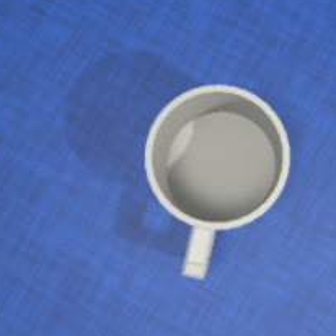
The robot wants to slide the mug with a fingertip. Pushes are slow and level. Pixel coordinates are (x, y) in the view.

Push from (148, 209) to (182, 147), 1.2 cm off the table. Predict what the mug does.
It slides, and turns clockwise by about 30° (seen from above).
